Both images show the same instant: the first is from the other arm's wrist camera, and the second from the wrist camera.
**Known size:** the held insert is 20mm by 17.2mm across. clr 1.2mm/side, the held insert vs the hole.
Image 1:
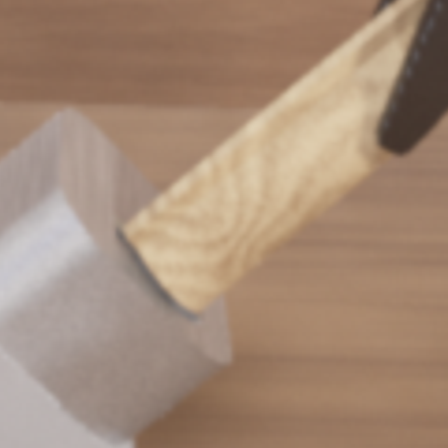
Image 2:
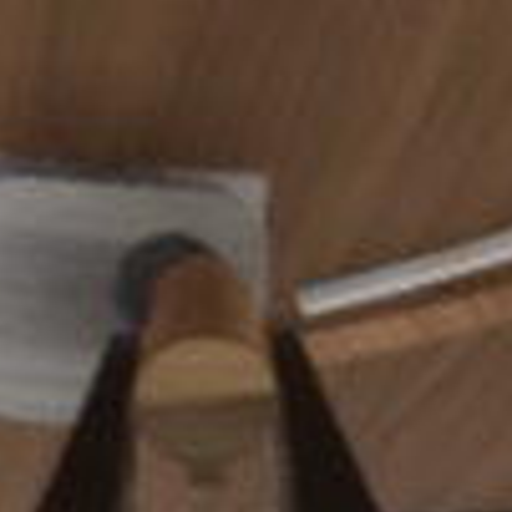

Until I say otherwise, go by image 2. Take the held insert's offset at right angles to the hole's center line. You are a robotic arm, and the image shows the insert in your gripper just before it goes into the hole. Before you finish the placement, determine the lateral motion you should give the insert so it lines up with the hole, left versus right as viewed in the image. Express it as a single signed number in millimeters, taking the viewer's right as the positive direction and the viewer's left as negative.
-5.7 mm
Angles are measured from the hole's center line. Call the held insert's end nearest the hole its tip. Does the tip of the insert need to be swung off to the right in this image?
No.
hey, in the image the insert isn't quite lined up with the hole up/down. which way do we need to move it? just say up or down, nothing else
up
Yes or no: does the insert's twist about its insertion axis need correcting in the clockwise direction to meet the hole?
Yes
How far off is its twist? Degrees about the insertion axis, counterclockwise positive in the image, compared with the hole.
+5
